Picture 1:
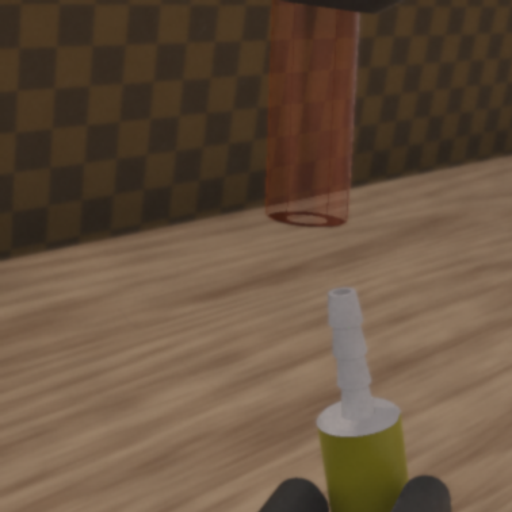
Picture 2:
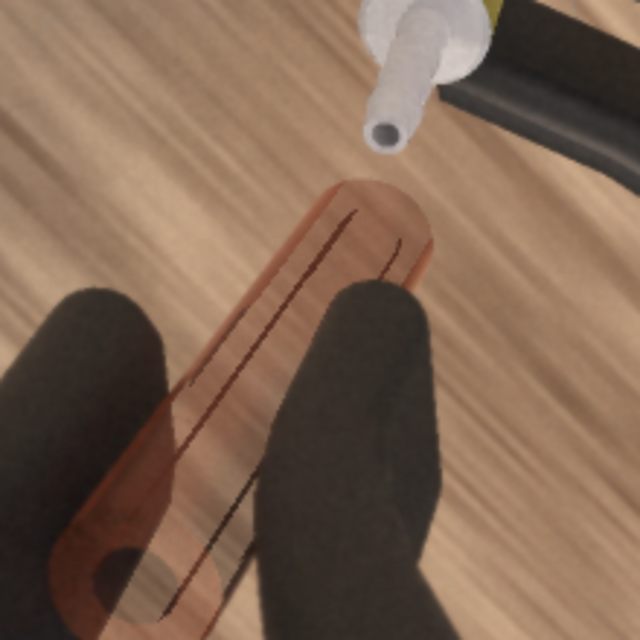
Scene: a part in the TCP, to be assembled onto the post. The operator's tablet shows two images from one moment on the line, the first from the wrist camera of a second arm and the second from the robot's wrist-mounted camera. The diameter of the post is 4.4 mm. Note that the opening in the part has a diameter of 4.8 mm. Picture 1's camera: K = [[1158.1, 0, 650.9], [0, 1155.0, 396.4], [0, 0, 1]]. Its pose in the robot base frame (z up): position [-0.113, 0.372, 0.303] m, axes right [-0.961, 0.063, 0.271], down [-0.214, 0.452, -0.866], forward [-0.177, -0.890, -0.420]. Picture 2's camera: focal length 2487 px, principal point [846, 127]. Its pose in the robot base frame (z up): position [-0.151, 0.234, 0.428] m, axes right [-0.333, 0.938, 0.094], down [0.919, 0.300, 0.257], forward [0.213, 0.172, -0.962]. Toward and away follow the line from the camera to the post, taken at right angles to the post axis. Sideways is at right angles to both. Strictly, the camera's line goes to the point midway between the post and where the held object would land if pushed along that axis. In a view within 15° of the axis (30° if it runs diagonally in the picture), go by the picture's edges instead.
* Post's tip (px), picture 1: [341, 291]
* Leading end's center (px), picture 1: [306, 219]
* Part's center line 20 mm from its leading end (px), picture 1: [314, 49]
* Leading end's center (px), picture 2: [369, 238]
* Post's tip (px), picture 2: [385, 135]
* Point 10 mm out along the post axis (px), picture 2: [361, 204]
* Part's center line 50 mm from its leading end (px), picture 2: [140, 577]
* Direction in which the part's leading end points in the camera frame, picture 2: [0.07, -0.33, 0.94]
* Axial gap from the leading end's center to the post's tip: 10.0 mm
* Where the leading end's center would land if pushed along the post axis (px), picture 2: [393, 168]
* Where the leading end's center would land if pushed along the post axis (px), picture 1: [318, 296]

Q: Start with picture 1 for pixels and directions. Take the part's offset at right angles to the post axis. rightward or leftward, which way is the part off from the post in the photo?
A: leftward

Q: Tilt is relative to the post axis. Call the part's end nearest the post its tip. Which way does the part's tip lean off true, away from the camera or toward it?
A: Toward

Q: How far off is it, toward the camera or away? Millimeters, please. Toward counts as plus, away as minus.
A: +0.7 mm
